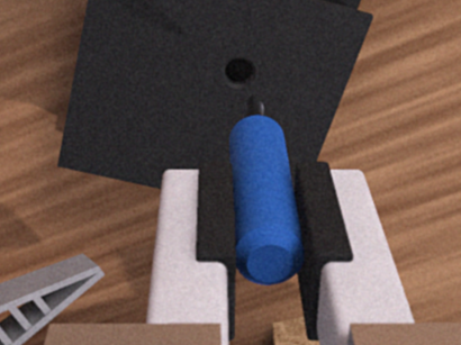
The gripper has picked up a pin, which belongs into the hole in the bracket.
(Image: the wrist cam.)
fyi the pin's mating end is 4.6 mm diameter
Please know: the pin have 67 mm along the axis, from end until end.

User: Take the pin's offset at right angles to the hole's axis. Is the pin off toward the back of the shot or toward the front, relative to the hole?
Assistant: Toward the back
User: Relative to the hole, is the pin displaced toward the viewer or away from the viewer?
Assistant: Away from the viewer
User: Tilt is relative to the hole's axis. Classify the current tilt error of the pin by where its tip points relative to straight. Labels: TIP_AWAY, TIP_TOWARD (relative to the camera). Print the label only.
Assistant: TIP_AWAY
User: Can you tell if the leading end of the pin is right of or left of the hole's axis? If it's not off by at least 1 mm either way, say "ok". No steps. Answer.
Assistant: Right
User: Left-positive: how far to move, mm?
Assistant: 2.4 mm
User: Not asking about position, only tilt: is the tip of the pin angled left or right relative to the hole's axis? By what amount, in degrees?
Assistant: 0°
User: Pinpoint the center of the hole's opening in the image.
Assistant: (238, 72)
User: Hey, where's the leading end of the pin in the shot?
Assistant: (251, 96)
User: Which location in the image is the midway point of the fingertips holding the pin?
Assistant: (262, 201)
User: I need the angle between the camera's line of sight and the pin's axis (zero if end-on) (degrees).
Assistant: 23°
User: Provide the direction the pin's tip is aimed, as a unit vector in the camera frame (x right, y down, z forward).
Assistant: [-0.01, -0.52, 0.85]
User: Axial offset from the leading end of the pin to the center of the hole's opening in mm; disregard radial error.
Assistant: 11.2 mm
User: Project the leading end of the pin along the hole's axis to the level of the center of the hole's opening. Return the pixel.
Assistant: (249, 76)
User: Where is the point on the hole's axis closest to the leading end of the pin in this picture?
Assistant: (240, 93)
